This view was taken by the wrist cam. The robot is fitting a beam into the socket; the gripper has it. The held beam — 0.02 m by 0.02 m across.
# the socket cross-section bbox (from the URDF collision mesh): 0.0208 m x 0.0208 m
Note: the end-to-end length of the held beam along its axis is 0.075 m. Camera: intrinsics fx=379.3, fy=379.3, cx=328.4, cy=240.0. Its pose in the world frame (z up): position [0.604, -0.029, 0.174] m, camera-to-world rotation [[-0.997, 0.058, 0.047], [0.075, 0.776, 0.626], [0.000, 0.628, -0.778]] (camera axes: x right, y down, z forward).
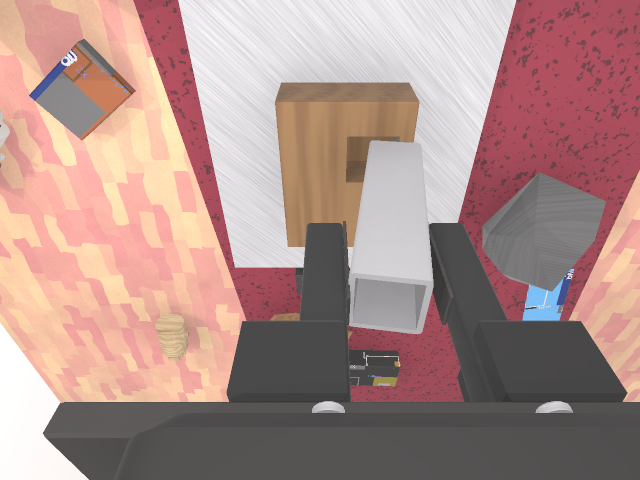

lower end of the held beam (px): [392, 164]
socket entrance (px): [371, 160]
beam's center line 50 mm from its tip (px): [389, 242]
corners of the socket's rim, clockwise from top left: [347, 136], [400, 136], [394, 182], [345, 182]
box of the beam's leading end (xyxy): [366, 140, 421, 188]
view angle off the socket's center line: 27.7°
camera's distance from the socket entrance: 16.0 cm
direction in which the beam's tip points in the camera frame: [0.15, -0.62, 0.77]
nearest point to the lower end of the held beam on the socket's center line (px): [372, 164]
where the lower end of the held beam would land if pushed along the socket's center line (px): [391, 160]
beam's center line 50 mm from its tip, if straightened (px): [414, 243]

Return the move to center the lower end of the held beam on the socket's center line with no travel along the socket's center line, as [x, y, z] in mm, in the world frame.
[8.2, -0.8, 0.0]

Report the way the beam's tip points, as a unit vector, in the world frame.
[-0.15, 0.01, -0.99]

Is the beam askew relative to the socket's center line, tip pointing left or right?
right

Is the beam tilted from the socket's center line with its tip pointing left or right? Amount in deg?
right, 8.2°

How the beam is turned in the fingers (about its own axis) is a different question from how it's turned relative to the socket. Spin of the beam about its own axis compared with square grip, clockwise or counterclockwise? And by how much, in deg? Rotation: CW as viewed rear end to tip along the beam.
0.0°

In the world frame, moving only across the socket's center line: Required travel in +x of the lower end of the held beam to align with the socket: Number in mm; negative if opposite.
8.2

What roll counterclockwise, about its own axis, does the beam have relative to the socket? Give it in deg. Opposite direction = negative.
0.0

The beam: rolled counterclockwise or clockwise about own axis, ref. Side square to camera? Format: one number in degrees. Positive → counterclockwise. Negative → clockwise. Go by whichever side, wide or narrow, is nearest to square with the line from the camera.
-3.9

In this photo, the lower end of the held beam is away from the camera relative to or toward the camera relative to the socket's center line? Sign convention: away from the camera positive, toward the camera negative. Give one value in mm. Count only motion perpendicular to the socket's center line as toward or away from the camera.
2.6

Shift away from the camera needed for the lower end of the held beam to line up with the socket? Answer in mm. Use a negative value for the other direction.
-2.6

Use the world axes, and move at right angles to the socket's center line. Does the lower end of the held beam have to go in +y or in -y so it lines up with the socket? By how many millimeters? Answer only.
-y, 0.8 mm
